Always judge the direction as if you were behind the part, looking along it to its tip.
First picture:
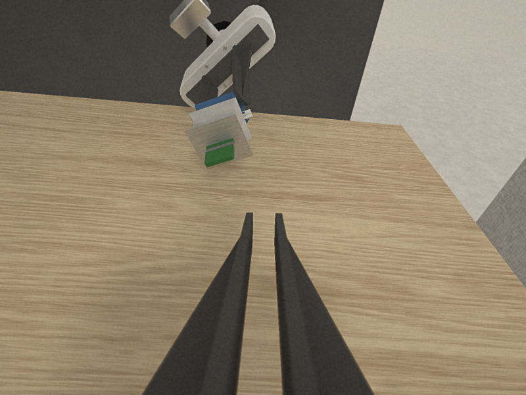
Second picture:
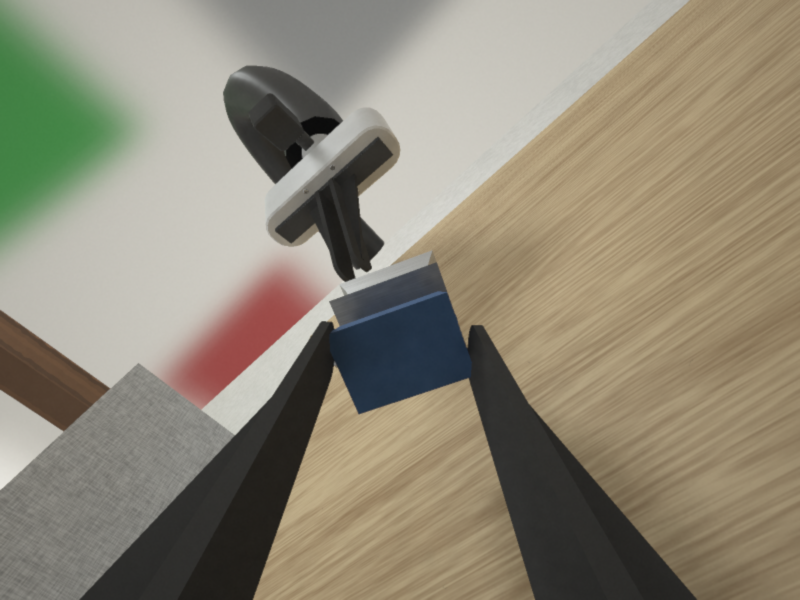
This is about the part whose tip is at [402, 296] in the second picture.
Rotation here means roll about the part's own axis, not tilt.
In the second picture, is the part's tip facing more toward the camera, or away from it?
Away
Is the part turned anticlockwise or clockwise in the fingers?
Anticlockwise
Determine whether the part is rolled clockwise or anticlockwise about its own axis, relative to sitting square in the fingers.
Anticlockwise
